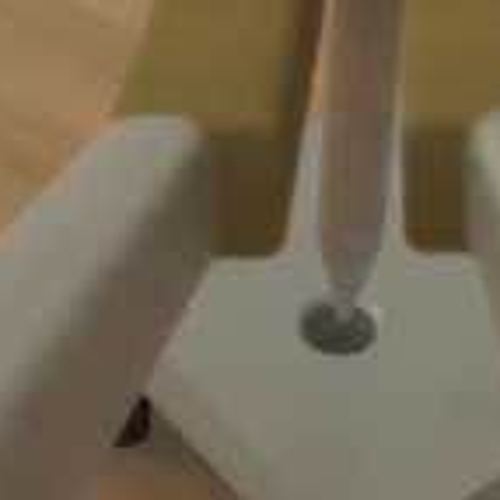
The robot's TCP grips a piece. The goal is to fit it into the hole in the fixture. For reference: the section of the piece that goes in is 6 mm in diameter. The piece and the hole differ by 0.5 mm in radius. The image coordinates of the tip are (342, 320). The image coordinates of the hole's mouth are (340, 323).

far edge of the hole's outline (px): (342, 297)
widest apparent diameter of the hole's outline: 78 px
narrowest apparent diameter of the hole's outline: 54 px
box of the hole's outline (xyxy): [301, 297, 378, 351]
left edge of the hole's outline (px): (301, 321)
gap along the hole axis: 5 mm
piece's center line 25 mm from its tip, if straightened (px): (363, 65)
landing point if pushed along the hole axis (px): (339, 366)
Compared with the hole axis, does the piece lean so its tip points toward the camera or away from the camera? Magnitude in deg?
0°
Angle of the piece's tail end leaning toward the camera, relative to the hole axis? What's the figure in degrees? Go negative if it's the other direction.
0
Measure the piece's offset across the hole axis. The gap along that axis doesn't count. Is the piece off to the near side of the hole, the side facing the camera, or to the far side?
near
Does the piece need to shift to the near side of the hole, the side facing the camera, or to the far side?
far
